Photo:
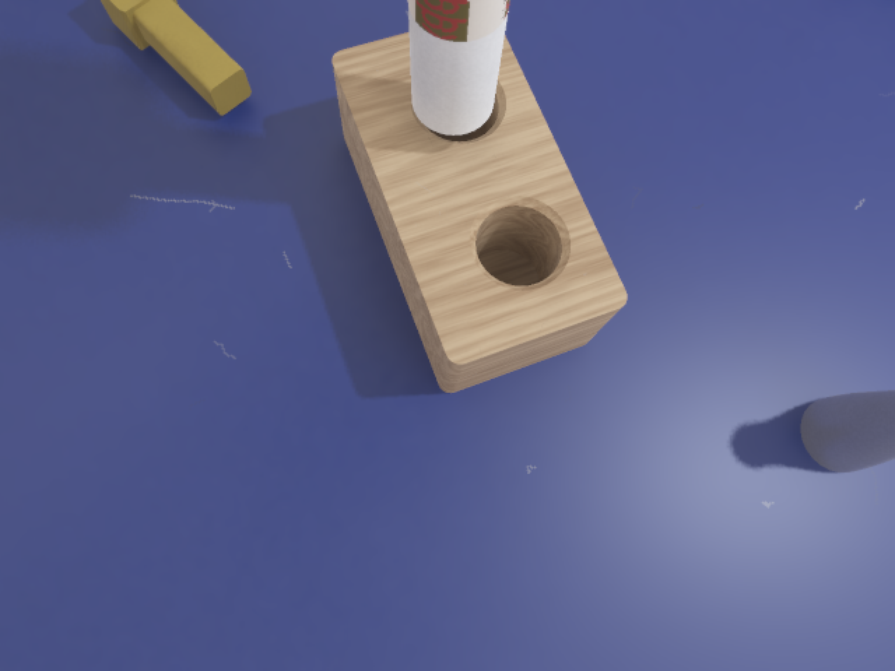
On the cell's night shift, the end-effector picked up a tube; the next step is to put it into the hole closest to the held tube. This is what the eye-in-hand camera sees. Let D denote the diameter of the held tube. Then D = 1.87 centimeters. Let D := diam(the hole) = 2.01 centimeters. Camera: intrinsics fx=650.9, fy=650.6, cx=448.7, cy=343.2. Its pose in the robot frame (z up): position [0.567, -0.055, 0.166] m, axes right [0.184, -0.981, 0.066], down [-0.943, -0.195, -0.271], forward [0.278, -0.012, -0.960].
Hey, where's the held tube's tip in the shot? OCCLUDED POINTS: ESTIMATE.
(452, 102)
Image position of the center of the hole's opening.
(458, 101)
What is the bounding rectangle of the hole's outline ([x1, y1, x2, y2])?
[416, 66, 499, 137]
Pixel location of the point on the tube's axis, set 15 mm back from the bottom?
(455, 56)
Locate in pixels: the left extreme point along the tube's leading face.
(416, 98)
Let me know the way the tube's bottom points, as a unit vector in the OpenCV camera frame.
[-0.03, 0.27, 0.96]
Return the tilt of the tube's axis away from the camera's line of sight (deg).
36
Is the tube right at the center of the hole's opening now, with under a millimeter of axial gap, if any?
No
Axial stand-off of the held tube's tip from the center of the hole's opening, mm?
7.2 mm
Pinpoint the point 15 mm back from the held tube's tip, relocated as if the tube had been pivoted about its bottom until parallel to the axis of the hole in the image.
(457, 56)
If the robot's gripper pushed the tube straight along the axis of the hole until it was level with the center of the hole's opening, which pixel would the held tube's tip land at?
(450, 121)
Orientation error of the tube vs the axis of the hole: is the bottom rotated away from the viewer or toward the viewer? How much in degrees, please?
0°
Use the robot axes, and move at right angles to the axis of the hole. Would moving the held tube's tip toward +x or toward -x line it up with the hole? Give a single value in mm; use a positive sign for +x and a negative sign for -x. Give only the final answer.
5.9
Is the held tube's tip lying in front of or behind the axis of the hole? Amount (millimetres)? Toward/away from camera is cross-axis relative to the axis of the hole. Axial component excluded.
5.8 mm in front
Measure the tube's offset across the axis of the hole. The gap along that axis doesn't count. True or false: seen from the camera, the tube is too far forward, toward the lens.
True
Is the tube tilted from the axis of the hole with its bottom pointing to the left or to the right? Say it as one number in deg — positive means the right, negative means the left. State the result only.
2
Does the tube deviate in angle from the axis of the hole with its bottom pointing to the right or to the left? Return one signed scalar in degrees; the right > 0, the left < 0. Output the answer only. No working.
2
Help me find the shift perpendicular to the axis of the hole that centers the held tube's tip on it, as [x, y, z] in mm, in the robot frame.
[5.9, -0.8, 0.0]
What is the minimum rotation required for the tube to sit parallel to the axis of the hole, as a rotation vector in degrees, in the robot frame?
[2, 0, 0]
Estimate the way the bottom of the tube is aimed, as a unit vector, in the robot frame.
[0.00, -0.03, -1.00]
